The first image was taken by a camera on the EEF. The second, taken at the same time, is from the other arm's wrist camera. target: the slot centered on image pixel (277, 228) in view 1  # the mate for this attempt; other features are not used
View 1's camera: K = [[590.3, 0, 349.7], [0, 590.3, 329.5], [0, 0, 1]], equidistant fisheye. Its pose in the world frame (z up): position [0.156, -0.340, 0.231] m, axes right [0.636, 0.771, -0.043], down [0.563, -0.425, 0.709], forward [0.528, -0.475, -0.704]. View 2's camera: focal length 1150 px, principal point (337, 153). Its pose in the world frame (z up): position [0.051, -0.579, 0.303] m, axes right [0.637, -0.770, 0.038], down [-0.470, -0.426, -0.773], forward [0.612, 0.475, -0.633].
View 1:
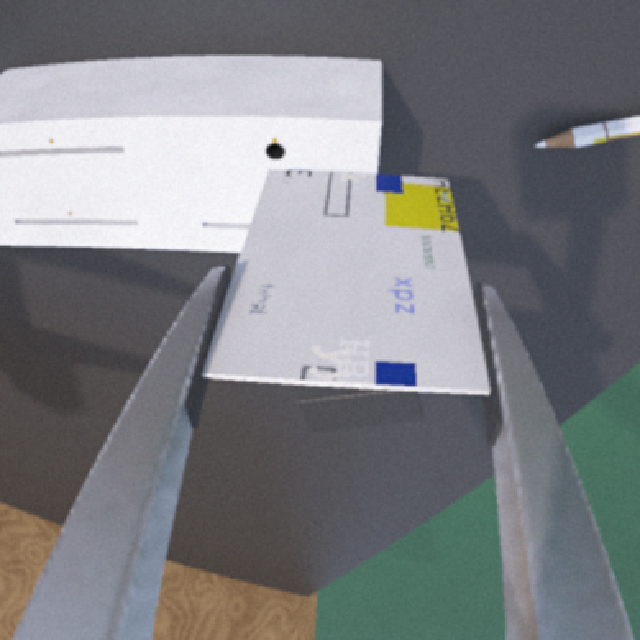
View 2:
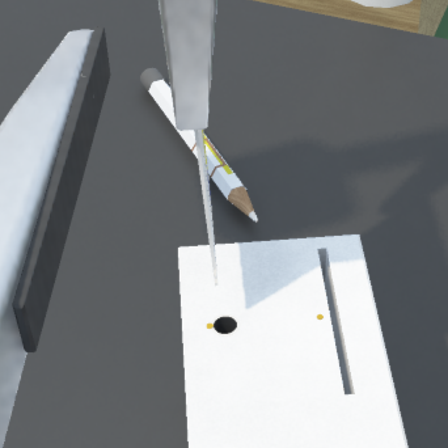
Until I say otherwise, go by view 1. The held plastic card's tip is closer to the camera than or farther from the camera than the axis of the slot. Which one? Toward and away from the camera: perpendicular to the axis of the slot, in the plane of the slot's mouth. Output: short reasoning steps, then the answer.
View 1: tip at (358, 173), slot at (277, 228)
View 2: tip at (210, 219), slot at (335, 316)
Let g be the gap along the axis, d the offset away from view 1's camera, and s the offset to the right in view 1
s ≈ 22.9 mm
In view 1 it looks -21.6 mm out along the axis: 0.59 g + 0.8 d - 0.07 s = -21.6
In view 2 it looks -37.4 mm across the axis (right is positive): 1.0 d - 0.05 s = -37.4
Solving: g = 15.3 mm, d = -36.3 mm
=> closer
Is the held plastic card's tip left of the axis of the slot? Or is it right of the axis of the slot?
right
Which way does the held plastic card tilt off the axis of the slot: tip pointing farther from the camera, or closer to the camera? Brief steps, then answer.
Tip at (358, 173)
50 mm back along its center line: (352, 270)
If it were straight, that would be at (351, 281)
The difference has a component of 10.5 px closer to the camera
At about 3.32 px/mm, that's 10.5 / 3.32 = 3.2 mm
Its rear end leans asin(3.2 / 50) = 4° that way, so its tip points farther from the camera
=> farther
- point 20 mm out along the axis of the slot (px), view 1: (269, 263)
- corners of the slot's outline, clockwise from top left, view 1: (201, 222), (356, 229), (355, 235), (202, 228)
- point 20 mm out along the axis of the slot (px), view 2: (337, 266)
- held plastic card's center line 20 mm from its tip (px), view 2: (204, 166)
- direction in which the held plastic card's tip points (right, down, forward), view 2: [0.03, 0.77, 0.64]
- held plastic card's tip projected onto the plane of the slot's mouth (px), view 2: (212, 257)
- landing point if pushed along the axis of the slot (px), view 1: (359, 150)
